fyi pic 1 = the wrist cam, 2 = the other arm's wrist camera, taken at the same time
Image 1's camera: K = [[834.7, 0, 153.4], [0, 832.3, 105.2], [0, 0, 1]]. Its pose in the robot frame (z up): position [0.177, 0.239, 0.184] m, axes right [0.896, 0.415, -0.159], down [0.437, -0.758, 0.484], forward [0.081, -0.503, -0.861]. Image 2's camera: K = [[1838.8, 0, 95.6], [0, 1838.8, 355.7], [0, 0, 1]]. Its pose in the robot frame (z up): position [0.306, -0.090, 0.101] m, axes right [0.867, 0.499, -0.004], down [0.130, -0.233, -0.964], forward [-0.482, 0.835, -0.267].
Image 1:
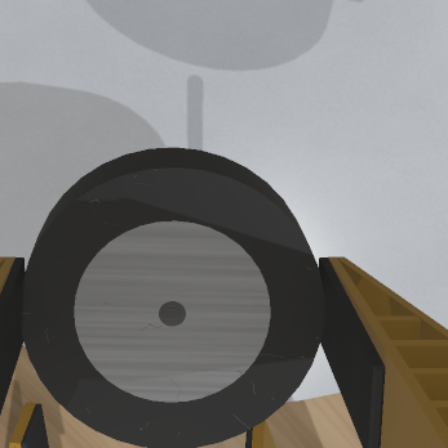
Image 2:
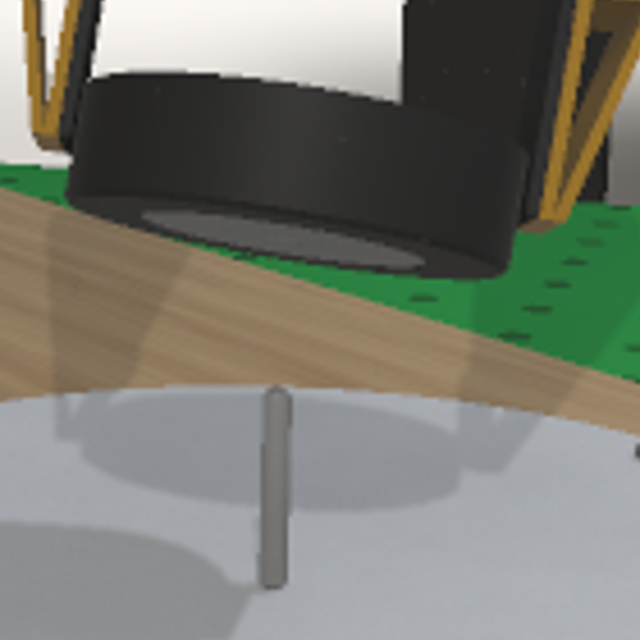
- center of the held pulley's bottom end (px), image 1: (170, 281)
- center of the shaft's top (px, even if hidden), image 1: (181, 237)
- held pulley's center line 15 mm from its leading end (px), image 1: (172, 313)
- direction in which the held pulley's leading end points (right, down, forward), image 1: [0.00, -0.21, 0.98]
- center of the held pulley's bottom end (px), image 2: (282, 240)
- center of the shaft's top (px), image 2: (277, 389)
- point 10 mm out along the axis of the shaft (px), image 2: (279, 315)
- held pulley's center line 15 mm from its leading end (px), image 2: (302, 127)
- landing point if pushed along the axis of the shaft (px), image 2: (279, 381)
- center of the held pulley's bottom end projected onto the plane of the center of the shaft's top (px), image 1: (182, 225)

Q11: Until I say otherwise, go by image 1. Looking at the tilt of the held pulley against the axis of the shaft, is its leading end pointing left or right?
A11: left

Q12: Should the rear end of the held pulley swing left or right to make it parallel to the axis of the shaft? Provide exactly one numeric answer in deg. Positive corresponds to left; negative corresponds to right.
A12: 6

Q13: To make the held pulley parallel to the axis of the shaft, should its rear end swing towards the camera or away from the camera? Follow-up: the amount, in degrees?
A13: away, 19°

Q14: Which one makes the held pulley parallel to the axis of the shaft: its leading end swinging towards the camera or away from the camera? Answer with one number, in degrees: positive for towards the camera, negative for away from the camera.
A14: 19

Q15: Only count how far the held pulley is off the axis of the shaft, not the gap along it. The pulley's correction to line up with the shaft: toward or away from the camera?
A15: Away

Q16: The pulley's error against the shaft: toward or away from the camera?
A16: Toward

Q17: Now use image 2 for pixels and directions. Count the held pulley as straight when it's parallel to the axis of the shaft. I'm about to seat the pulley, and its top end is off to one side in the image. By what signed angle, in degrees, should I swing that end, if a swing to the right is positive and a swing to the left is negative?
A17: -8°

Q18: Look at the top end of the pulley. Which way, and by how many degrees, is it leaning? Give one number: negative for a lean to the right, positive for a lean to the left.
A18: -8°
